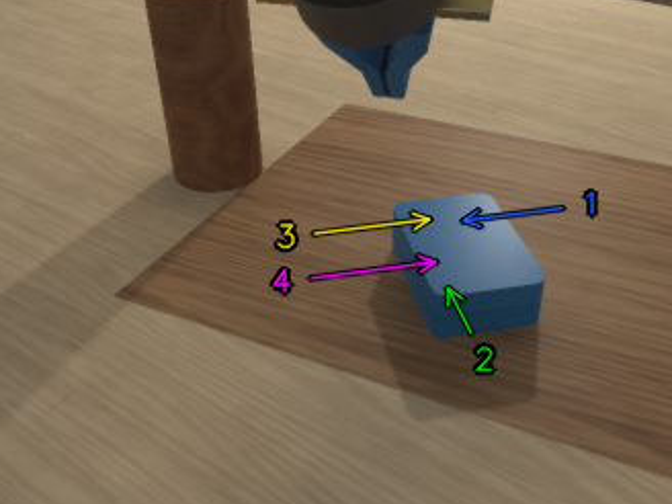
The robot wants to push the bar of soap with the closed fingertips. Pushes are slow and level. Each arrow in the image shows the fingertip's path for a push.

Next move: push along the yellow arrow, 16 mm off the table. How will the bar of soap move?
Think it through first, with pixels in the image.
The push goes from [314, 233] to [429, 219].
In the image, it goes mostly right.
The center of mass is at [462, 260]. Projected to the push's height, it's at [463, 253].
The push's line passes above the center of mass.
Pushing right, above the center of mass, turns it clockwise.
Answer: It slides, and turns clockwise by about 25° (seen from above).
